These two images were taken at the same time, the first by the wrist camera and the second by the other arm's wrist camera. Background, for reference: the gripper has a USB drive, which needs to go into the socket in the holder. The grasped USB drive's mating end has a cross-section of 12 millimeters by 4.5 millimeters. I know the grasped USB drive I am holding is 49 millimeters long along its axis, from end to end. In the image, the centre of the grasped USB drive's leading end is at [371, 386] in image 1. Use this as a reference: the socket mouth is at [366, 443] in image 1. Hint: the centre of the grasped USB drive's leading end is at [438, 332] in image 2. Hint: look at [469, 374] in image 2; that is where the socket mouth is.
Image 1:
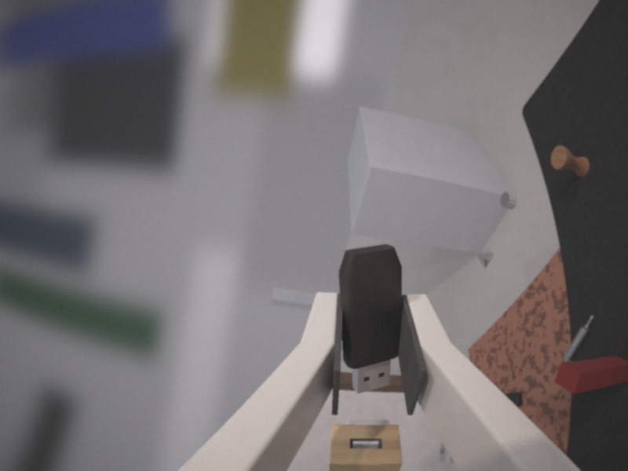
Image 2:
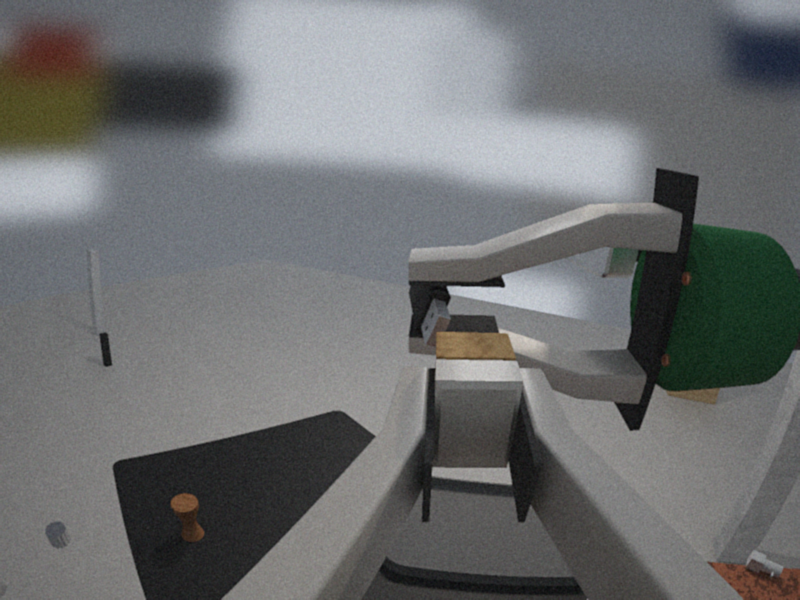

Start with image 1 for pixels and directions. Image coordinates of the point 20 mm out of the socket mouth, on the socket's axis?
[372, 413]
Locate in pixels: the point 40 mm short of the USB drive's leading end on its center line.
[370, 277]
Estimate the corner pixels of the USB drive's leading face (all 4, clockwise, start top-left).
[352, 386], [384, 377], [389, 385], [357, 394]
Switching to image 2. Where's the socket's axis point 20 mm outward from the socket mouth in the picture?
[465, 340]
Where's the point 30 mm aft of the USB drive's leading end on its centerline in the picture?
[426, 292]
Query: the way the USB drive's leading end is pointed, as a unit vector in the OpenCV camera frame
[0.06, 0.45, -0.89]
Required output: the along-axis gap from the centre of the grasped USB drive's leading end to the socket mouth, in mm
24 mm
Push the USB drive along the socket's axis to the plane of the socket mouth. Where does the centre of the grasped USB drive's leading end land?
[437, 372]
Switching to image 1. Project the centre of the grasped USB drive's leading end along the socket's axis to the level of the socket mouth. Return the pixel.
[364, 425]
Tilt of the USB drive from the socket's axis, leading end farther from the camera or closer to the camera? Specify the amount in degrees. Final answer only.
closer, 8°
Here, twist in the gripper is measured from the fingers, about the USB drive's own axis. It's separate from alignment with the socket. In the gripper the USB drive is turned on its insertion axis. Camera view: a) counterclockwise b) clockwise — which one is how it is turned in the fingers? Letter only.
a
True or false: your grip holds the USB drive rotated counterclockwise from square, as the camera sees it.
True
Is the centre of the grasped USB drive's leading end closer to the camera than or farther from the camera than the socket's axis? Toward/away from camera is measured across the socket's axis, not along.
farther
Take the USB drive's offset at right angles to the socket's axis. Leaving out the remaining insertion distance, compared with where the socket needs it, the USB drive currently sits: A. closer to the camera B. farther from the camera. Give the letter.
B
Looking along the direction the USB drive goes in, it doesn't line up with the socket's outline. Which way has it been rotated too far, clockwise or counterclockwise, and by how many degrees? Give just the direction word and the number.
counterclockwise 21
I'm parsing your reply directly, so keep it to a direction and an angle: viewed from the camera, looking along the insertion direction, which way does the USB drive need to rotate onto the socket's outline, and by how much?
clockwise 21°
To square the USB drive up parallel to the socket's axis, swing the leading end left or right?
left
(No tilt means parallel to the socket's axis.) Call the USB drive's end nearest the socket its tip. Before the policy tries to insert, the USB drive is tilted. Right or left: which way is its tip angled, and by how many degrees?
Right, 6 degrees
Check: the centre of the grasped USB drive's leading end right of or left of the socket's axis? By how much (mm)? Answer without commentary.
left, 2 mm
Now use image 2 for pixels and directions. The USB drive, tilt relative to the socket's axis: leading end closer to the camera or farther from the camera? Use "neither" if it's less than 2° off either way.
farther
